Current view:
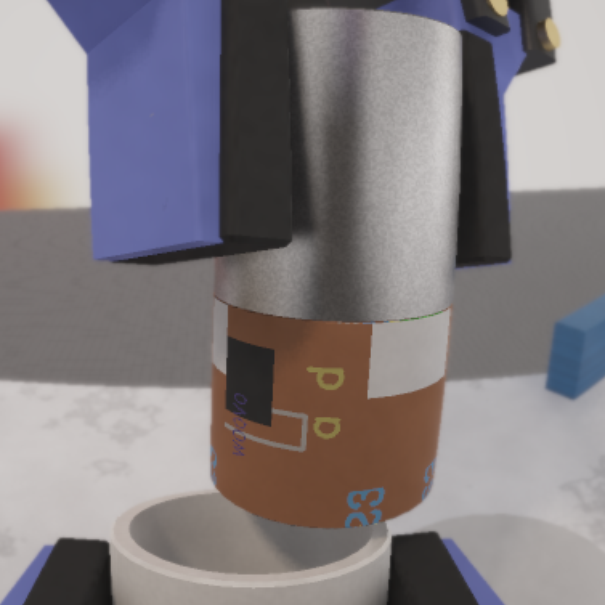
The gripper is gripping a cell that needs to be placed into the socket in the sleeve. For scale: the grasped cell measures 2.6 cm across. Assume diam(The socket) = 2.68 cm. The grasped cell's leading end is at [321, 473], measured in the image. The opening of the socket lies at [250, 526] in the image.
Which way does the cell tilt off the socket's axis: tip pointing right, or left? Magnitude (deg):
left, 2 degrees
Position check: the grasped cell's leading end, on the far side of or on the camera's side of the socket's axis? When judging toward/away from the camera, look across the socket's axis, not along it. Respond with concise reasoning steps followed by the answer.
Tip at [321, 473], socket at [250, 526]
Gap along the axis ≈ 4.9 mm
Pushed straight in, it lands at [320, 512]
Its miss has a component of 14.4 px away from the camera
Scale that way ≈ 2.85 px/mm
Offset = 14.4 / 2.85 = 5.1 mm
Answer: far side
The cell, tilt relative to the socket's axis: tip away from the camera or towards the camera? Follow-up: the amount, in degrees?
away, 11 degrees
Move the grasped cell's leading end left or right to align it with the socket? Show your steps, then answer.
Tip at [321, 473], socket at [250, 526]
Gap along the axis ≈ 4.9 mm
Pushed straight in, it lands at [320, 512]
Its miss has a component of 69.3 px right
Scale that way ≈ 8.78 px/mm
Offset = 69.3 / 8.78 = 7.9 mm
Answer: left
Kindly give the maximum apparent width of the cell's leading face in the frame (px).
223 px
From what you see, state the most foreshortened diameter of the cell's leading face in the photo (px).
99 px
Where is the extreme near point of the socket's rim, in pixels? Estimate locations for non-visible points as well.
[242, 574]
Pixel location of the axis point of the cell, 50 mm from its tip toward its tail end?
[341, 33]
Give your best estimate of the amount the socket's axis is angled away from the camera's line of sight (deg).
70 degrees
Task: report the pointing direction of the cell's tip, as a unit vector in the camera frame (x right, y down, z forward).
[-0.03, 1.00, 0.05]
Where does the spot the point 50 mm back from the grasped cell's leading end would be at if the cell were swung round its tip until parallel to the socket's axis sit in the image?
[321, 55]
